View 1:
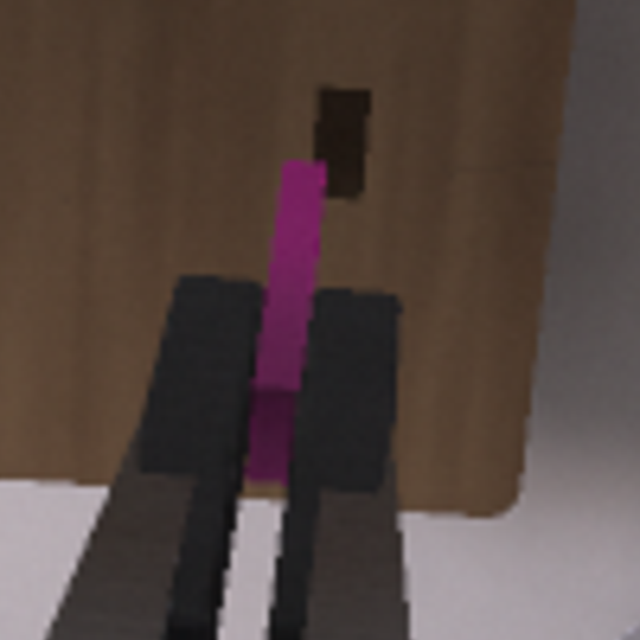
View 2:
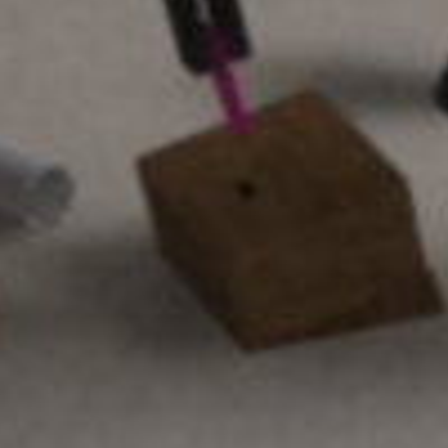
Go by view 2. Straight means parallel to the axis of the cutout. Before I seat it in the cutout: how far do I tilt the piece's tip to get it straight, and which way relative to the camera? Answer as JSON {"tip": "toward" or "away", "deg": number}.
{"tip": "away", "deg": 12.6}
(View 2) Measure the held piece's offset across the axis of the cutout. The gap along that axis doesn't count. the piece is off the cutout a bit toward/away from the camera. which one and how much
toward, 1.0 mm
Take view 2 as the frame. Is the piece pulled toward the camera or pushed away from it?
pulled
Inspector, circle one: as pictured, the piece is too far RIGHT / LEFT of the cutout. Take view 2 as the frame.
Right
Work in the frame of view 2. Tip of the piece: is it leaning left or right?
Right.
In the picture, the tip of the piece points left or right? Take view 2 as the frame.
right
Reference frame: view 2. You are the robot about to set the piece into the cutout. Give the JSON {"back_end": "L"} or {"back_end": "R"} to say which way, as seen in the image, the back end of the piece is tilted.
{"back_end": "L"}
